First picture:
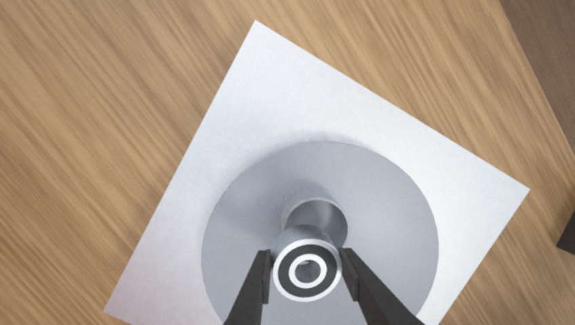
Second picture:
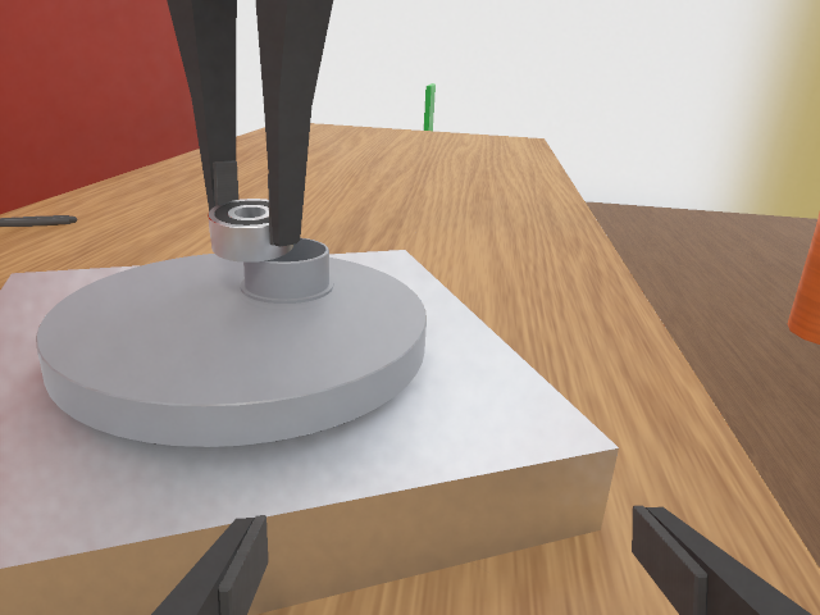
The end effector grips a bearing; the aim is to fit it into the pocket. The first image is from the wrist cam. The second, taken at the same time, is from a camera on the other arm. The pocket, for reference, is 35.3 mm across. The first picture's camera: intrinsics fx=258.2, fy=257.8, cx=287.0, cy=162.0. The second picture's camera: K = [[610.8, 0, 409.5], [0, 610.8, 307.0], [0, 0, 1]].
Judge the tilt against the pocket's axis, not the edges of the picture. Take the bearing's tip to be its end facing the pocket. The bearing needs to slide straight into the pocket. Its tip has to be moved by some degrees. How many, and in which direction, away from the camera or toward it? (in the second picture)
6 degrees, toward the camera.

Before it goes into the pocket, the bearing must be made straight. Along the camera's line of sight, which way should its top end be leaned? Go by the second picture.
Away from the camera

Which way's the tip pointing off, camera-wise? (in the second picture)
Away from the camera.

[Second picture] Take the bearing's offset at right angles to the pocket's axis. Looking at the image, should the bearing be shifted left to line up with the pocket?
No

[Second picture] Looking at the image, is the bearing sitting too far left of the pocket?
Yes
